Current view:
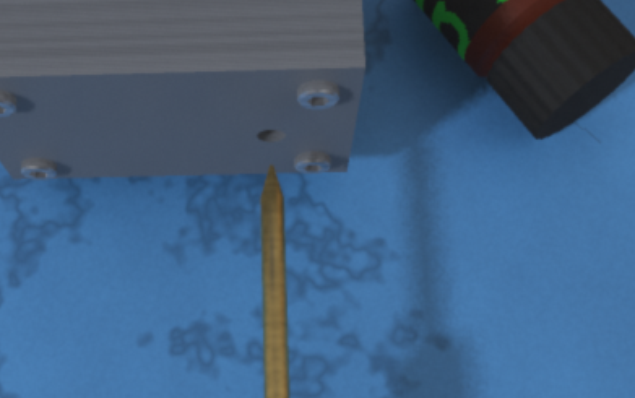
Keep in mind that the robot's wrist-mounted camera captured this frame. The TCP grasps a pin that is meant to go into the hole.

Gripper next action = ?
It's lined up and straight, so push it straight in.

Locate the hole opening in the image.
(271, 135)

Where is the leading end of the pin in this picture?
(271, 165)

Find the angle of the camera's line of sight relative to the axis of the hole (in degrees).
65

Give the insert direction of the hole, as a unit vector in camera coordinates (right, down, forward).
[-0.01, -0.95, 0.31]

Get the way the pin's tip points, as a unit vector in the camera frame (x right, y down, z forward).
[-0.01, -0.95, 0.31]

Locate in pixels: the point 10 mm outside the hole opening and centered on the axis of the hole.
(272, 202)

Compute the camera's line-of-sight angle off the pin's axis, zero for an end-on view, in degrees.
67

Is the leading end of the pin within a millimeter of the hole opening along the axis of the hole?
No

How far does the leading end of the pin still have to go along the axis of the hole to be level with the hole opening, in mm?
4.4 mm

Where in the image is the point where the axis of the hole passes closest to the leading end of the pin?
(271, 165)

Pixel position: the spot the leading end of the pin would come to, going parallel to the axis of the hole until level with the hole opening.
(270, 135)

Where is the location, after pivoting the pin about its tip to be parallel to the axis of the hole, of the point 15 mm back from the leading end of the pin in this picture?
(273, 269)

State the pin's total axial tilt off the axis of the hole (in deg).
0
